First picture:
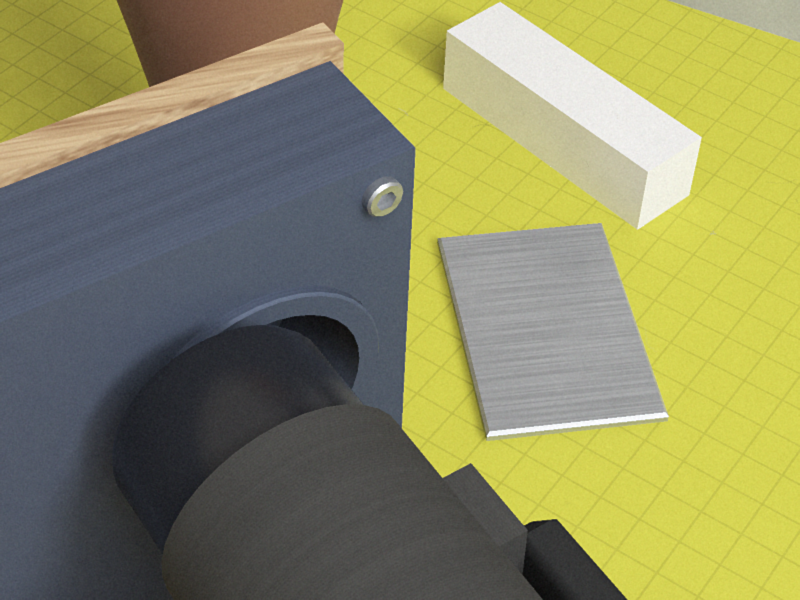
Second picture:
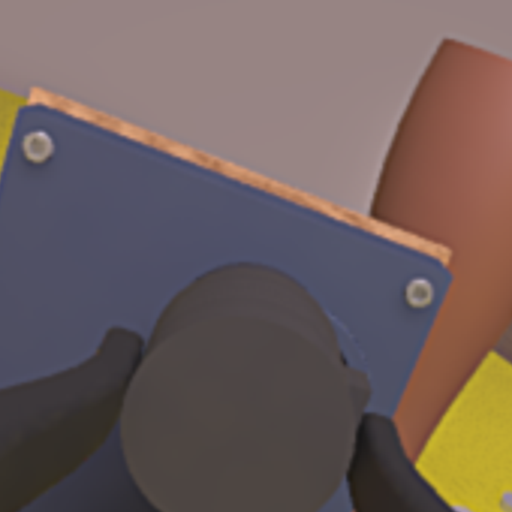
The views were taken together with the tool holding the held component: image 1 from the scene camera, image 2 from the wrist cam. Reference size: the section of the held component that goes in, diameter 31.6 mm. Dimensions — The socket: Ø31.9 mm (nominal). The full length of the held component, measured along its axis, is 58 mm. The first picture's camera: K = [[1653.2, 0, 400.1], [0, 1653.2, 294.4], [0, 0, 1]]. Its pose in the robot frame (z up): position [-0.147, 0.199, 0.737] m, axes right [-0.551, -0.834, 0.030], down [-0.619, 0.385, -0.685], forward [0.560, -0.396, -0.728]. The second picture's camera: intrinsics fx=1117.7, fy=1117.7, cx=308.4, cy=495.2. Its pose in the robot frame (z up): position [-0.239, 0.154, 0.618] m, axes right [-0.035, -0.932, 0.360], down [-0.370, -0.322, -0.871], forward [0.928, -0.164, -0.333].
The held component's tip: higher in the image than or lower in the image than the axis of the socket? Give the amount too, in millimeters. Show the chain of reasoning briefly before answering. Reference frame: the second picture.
Leading end at [246, 341], socket at [275, 392]
Gap along the axis ≈ 4.7 mm
Pushed straight in, it lands at [247, 335]
Its miss has a component of 56.9 px toward the top of the picture
Scale that way ≈ 4.77 px/mm
Offset = 56.9 / 4.77 = 11.9 mm
Answer: higher, 11.9 mm

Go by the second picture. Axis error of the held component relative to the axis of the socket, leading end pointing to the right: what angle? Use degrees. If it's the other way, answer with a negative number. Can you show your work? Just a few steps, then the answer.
Leading end at [246, 341]
50 mm back along its center line: [239, 417]
If it were straight, that would be at [241, 418]
The difference has a component of 1.5 px to the left
At about 6.41 px/mm, that's 1.5 / 6.41 = 0.2 mm
Its tail end leans asin(0.2 / 50) = 0° that way
Answer: 0

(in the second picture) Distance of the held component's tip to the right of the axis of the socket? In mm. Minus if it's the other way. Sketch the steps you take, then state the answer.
Leading end at [246, 341], socket at [275, 392]
Gap along the axis ≈ 4.7 mm
Pushed straight in, it lands at [247, 335]
Its miss has a component of 27.4 px to the left
Scale that way ≈ 4.91 px/mm
Offset = 27.4 / 4.91 = 5.6 mm
Answer: -5.6

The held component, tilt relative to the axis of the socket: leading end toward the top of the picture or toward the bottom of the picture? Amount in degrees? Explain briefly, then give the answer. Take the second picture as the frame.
Leading end at [246, 341]
50 mm back along its center line: [239, 417]
If it were straight, that would be at [241, 418]
The difference has a component of 1.0 px toward the top of the picture
At about 6.11 px/mm, that's 1.0 / 6.11 = 0.2 mm
Its tail end leans asin(0.2 / 50) = 0° that way
Answer: 0 deg
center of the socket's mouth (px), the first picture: [262, 404]
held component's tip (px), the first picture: [216, 413]
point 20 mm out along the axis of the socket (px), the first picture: [338, 503]
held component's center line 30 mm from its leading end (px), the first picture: [335, 576]
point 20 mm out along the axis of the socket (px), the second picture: [276, 422]
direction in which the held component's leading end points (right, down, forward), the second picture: [-0.03, -0.37, 0.93]
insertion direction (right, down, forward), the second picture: [-0.04, -0.37, 0.93]
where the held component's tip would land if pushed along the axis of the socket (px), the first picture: [198, 389]
